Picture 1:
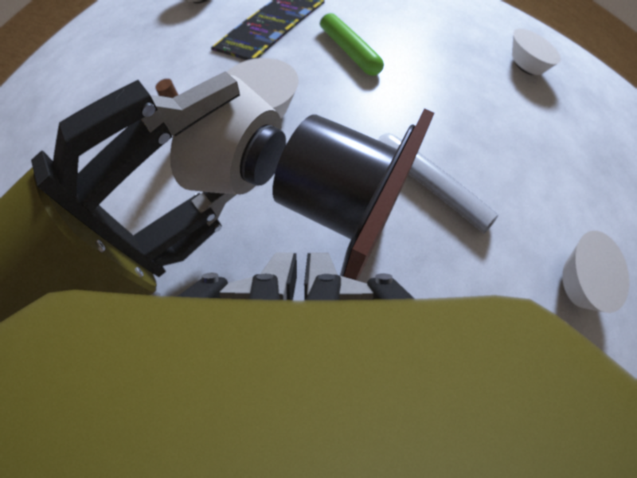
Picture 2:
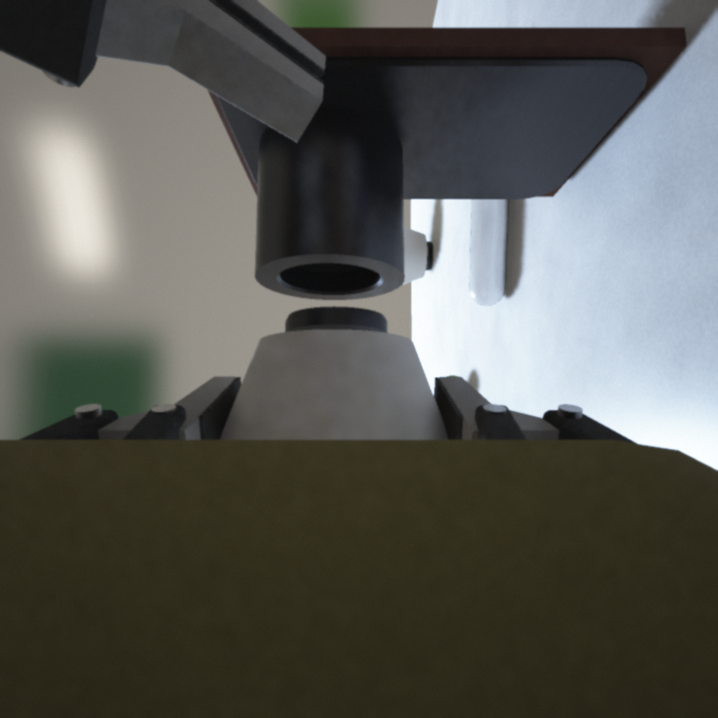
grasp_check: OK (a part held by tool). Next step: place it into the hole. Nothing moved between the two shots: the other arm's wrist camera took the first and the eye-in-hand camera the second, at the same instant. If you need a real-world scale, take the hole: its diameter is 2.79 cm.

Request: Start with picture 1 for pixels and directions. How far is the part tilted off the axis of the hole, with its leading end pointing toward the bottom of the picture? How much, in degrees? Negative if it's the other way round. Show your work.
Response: Leading end at [270, 158]
30 mm back along its center line: [217, 135]
If it were straight, that would be at [217, 135]
The difference has a component of 0.0 px toward the top of the picture
At about 2.14 px/mm, that's 0.0 / 2.14 = 0.0 mm
Its tail end leans asin(0.0 / 30) = 0° that way
Answer: 0

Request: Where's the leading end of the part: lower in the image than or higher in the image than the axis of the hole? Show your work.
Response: Leading end at [270, 158], hole at [298, 159]
Gap along the axis ≈ 11.5 mm
Pushed straight in, it lands at [293, 169]
Its miss has a component of 10.6 px toward the bottom of the picture
Scale that way ≈ 2.35 px/mm
Offset = 10.6 / 2.35 = 4.5 mm
Answer: Lower
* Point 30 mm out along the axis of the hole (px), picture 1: [241, 135]
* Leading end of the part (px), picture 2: [336, 318]
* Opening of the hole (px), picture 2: [330, 281]
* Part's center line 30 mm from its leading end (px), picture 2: [336, 432]
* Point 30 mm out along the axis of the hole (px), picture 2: [329, 388]
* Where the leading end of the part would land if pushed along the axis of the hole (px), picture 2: [337, 276]

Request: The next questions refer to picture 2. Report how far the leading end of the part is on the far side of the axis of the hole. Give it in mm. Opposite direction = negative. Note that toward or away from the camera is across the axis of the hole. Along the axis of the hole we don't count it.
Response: -4.1
